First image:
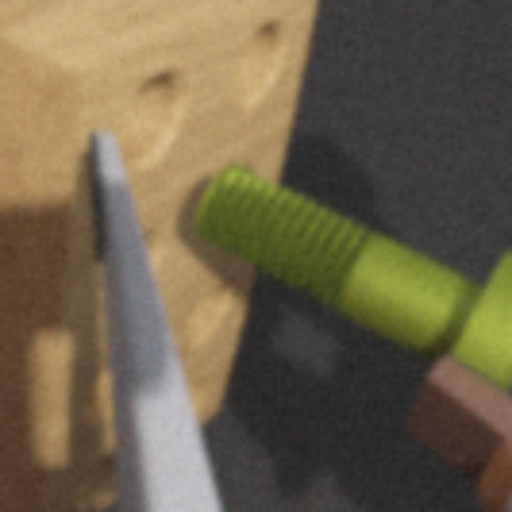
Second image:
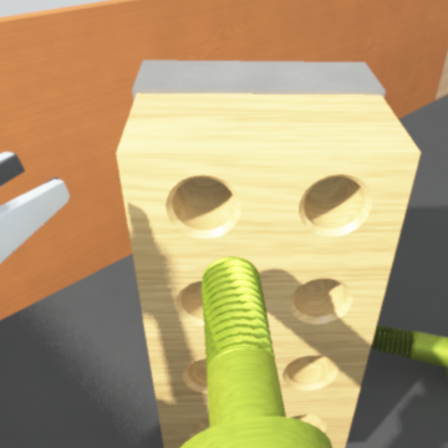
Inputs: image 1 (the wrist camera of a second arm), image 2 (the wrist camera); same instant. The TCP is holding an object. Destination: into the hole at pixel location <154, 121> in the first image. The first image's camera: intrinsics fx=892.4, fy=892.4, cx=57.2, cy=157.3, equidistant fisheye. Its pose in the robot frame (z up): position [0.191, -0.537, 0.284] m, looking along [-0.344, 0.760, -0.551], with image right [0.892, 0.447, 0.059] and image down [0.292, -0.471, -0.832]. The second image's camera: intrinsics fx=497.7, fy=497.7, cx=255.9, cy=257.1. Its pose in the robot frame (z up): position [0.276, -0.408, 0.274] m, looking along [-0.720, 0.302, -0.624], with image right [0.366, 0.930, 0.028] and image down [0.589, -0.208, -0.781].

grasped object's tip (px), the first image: [217, 200]
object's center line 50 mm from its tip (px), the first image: [404, 296]
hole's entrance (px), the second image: [203, 208]
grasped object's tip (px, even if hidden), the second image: [230, 277]
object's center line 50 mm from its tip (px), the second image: [245, 403]
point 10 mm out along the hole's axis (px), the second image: [203, 225]
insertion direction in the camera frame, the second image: [-0.06, -0.62, 0.78]
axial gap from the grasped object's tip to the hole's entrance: 15.2 mm
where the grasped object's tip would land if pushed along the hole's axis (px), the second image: [229, 250]
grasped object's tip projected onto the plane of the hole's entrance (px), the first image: [167, 172]
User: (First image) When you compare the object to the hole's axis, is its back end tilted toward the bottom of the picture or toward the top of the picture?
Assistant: up
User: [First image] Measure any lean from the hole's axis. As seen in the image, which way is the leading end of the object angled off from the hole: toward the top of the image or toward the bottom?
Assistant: bottom
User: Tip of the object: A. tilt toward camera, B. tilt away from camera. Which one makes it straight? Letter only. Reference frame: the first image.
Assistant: B
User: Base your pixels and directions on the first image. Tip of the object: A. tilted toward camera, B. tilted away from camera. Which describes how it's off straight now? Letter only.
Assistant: A
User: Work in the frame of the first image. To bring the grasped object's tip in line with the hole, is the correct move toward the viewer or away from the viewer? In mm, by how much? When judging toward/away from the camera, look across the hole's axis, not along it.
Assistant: toward, 17.8 mm
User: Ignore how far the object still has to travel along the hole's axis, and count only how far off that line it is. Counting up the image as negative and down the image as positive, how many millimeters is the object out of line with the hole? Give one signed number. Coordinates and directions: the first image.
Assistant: +9.1 mm
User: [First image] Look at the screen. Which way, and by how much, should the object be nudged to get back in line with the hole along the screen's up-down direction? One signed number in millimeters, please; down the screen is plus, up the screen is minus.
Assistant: -9.1 mm
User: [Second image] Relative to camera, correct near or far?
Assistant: Near
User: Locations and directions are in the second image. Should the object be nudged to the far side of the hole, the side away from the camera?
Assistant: No
